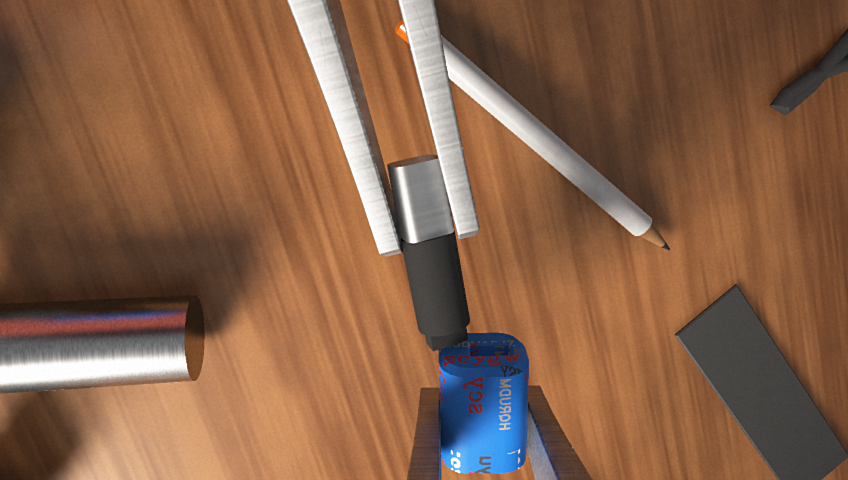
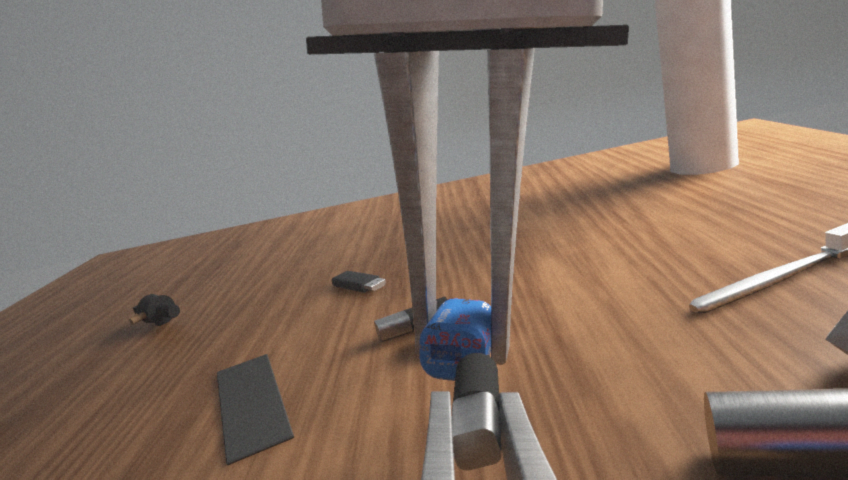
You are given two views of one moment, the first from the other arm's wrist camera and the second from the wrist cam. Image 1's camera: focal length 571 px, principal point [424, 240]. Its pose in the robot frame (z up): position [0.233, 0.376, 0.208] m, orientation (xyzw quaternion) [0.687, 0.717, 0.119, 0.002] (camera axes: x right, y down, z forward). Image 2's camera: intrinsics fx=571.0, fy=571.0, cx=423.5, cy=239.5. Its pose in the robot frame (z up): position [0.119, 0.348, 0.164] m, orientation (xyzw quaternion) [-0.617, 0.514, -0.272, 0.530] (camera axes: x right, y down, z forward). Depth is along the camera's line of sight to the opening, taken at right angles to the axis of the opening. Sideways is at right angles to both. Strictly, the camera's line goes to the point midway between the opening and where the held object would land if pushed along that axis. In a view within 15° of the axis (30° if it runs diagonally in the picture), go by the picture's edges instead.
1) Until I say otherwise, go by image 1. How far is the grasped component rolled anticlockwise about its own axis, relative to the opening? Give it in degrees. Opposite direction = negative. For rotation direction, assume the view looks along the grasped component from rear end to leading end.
+19
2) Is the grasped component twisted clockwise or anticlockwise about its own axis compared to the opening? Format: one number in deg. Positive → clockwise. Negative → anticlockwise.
-19
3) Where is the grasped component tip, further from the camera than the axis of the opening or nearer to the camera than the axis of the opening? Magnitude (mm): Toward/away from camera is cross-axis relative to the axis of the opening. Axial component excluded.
1.9 mm further
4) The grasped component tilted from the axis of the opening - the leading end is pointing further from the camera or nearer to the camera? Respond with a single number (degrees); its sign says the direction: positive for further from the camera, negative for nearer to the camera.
-2
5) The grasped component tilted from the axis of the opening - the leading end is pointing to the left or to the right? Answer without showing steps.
right
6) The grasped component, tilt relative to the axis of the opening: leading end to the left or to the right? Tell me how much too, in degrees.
9° right
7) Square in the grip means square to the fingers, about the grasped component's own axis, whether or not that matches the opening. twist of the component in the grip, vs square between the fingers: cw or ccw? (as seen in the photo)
ccw
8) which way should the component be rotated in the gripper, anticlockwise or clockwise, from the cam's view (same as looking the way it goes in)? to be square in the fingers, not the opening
clockwise
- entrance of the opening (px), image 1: [490, 349]
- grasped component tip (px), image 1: [447, 342]
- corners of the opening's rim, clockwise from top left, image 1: [468, 344], [509, 343], [512, 354], [470, 355]
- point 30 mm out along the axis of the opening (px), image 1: [490, 245]
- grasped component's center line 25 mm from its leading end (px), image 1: [431, 257]
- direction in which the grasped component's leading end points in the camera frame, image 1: [0.18, 0.94, 0.28]
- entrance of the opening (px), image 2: [445, 353]
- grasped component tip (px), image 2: [476, 364]
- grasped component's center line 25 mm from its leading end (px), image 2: [476, 400]
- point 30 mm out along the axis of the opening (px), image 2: [425, 389]
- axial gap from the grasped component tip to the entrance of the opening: 0.9 mm
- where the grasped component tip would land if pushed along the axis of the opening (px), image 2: [477, 363]
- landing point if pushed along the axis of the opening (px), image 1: [447, 345]
